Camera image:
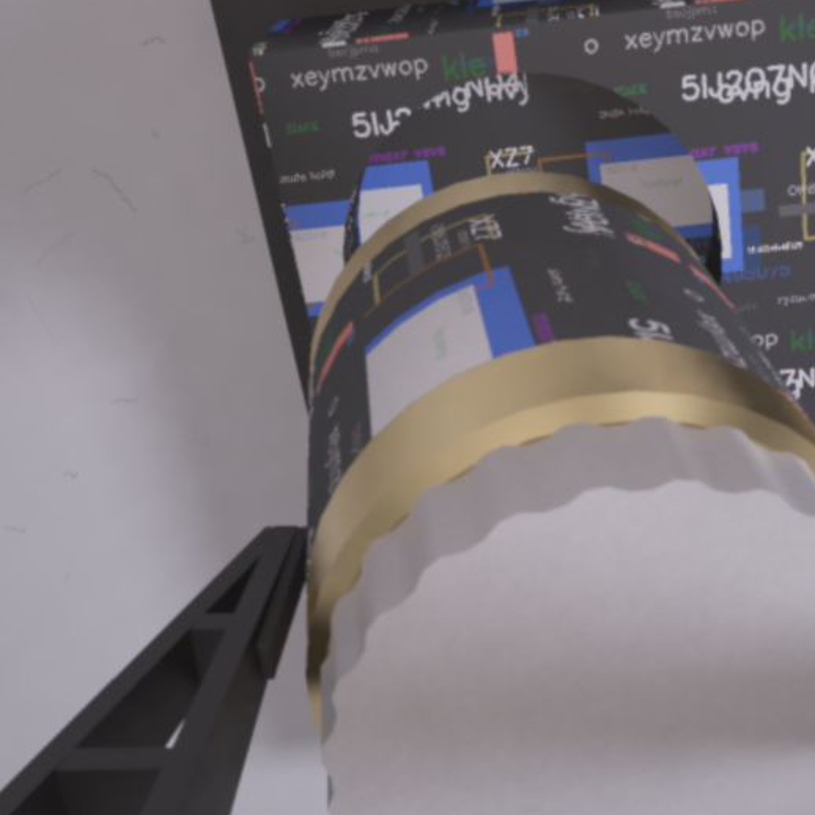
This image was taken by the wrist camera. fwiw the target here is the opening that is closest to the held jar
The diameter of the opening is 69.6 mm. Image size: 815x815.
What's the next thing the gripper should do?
Tilt the held jar's tail end 10° to the left, pivoting on its leading end. Then slide it straight in.
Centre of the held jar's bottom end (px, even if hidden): (520, 370)
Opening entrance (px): (533, 265)
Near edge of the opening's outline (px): (548, 73)
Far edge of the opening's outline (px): (519, 432)
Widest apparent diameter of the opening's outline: 379 px
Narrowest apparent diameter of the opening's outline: 358 px
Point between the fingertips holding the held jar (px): (584, 537)
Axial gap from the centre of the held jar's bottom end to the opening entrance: 45.5 mm
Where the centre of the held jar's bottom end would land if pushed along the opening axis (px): (529, 265)
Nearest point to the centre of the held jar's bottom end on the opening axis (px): (525, 370)
